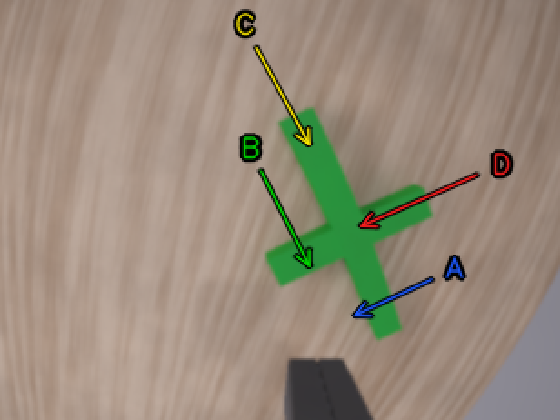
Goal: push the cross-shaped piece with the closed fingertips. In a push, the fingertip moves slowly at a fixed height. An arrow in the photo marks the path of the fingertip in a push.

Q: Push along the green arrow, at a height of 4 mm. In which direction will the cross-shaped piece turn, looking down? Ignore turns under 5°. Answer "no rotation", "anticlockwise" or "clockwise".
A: anticlockwise
